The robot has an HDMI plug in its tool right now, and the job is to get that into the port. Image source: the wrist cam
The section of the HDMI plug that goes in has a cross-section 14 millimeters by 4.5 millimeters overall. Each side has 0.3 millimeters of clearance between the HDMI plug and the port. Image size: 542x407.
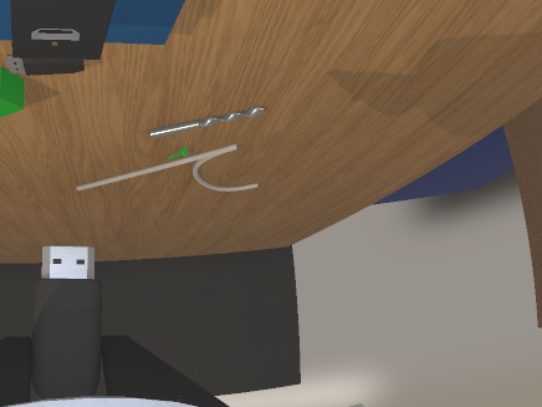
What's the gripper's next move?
Move the HDMI plug 3 mm left and 3 mm to the far side. Then guide it straight in.
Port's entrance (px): [55, 34]
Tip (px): [68, 247]
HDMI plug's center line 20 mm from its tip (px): [66, 321]
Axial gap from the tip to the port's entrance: 70 mm
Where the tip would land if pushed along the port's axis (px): [64, 28]
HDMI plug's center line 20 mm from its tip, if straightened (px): [69, 321]
